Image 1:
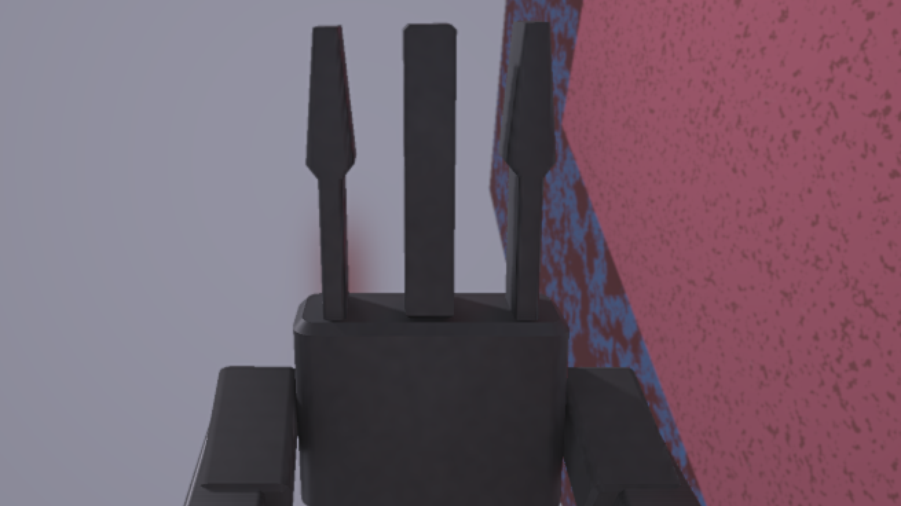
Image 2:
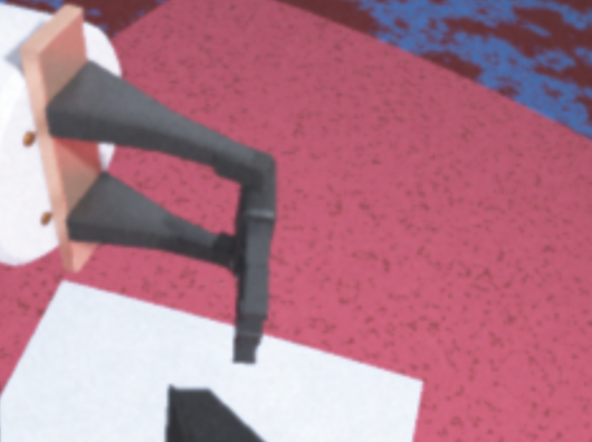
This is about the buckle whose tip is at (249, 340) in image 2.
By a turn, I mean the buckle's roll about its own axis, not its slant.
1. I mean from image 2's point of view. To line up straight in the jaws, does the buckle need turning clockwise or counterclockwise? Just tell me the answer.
Counterclockwise
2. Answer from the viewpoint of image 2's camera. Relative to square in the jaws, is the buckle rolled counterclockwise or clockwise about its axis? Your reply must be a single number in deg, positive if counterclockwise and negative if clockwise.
-3.6
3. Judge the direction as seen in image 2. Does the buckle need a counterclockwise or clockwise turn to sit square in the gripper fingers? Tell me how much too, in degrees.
Counterclockwise, 3.6°
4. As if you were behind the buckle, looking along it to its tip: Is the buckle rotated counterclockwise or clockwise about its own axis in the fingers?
Counterclockwise
